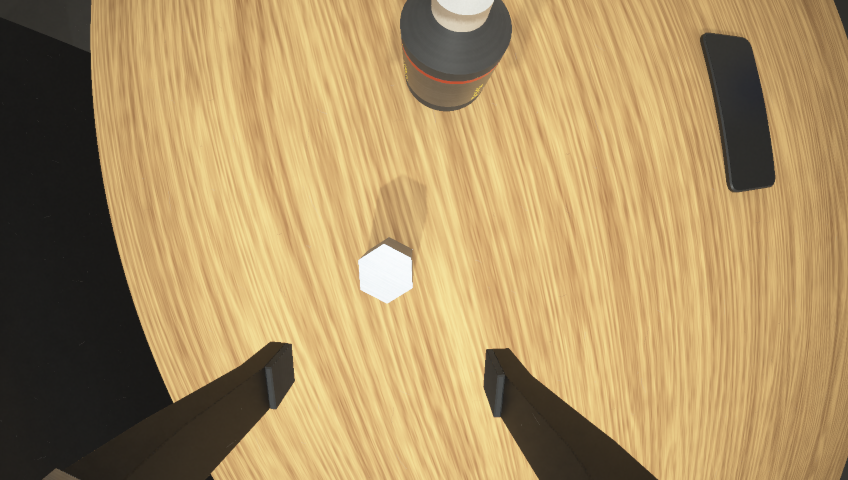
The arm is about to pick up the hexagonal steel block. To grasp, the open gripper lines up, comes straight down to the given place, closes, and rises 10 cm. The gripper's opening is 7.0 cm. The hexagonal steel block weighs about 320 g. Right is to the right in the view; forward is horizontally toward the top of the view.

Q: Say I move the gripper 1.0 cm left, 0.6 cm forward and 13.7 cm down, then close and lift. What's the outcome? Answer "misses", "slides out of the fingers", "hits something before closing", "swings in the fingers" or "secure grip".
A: secure grip

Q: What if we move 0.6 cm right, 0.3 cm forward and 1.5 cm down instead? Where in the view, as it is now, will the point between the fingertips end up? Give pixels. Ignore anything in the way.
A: (405, 345)

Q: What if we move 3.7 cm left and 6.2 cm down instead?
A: (325, 316)

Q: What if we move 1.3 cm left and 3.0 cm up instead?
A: (335, 407)

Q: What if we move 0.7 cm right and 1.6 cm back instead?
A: (406, 404)
